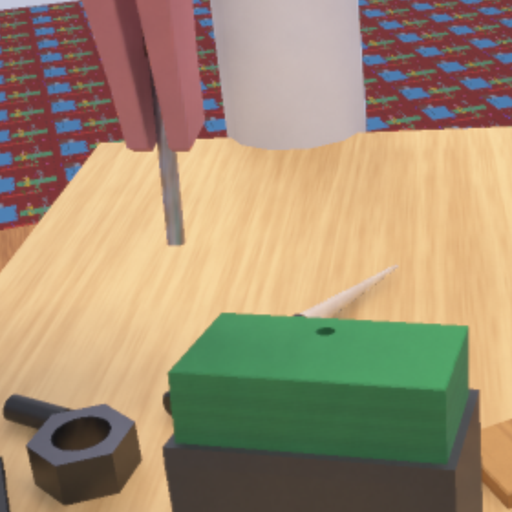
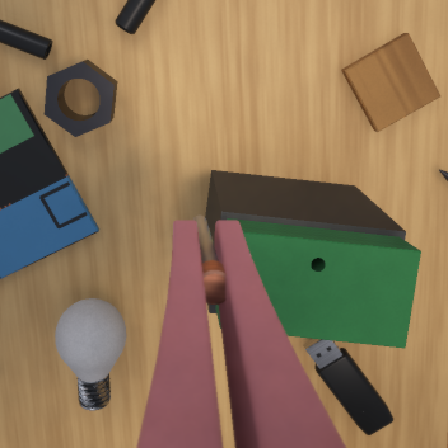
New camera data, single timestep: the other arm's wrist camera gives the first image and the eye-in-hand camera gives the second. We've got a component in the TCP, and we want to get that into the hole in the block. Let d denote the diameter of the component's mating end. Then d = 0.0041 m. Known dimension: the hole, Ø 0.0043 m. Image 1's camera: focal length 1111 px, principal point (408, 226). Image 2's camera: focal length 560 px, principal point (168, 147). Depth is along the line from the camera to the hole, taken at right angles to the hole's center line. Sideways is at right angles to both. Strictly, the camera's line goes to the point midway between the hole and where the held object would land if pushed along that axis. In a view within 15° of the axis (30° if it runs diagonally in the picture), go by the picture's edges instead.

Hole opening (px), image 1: (325, 331)
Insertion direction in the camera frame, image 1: [0.03, 0.95, 0.32]

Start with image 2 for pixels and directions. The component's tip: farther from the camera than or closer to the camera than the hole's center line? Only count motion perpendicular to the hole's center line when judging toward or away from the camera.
Closer

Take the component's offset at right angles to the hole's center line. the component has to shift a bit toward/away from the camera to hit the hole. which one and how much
away, 32.6 mm
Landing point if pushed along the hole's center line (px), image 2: (196, 211)
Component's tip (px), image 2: (199, 222)
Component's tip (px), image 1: (176, 243)
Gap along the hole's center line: 14.3 mm
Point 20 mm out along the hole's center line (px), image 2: (338, 288)
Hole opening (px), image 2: (318, 264)

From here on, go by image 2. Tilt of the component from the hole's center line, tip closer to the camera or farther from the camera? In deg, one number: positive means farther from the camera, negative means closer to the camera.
0

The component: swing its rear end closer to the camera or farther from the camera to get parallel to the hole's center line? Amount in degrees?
0°
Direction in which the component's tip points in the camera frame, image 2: [0.00, -0.11, 0.99]
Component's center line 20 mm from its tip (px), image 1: (167, 158)
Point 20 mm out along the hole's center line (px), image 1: (320, 244)
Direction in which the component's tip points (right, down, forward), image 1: [0.03, 0.95, 0.32]
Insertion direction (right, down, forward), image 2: [0.00, -0.11, 0.99]
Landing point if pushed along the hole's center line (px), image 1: (182, 301)

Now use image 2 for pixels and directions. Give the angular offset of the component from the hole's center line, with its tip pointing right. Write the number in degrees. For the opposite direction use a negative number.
0
